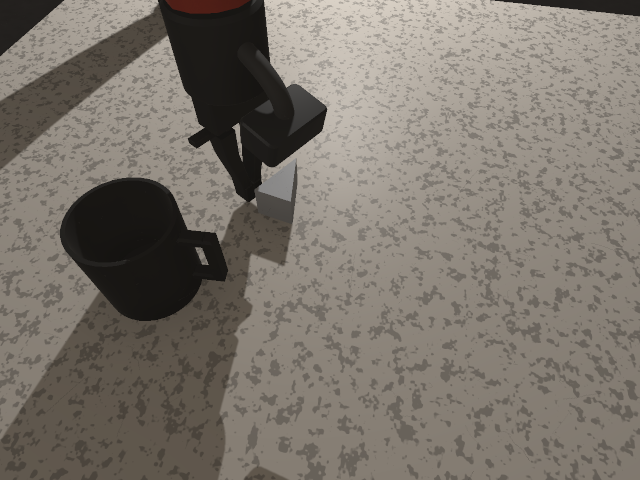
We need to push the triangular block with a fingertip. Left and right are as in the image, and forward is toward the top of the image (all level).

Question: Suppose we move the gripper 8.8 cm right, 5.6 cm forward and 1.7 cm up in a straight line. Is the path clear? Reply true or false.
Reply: false
